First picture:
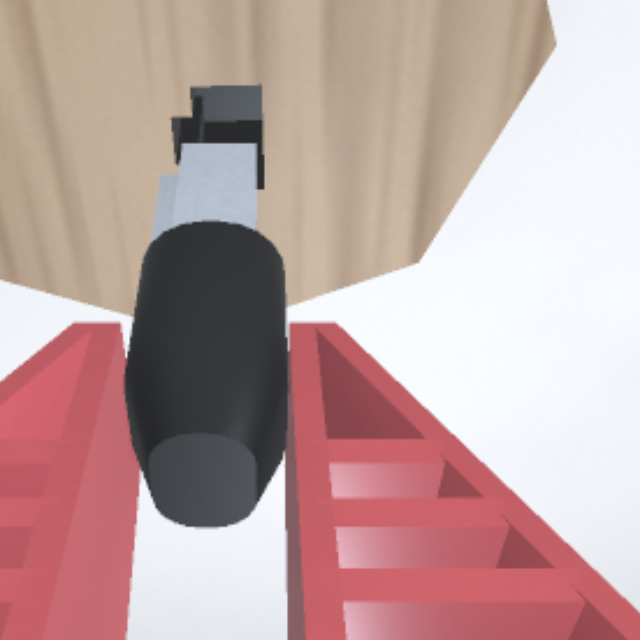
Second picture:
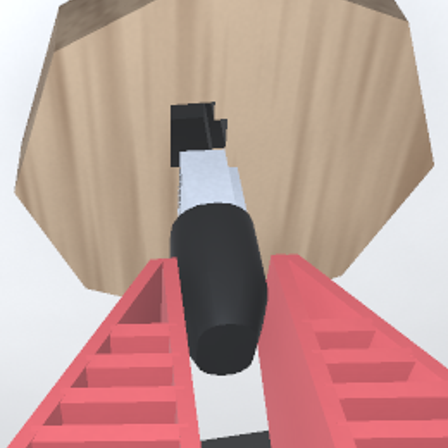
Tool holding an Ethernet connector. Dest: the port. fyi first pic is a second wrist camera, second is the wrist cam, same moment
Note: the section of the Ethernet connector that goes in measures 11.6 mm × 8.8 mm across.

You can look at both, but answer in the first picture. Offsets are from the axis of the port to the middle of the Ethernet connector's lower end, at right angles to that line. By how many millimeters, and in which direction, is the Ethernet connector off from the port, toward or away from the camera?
1 mm toward the camera
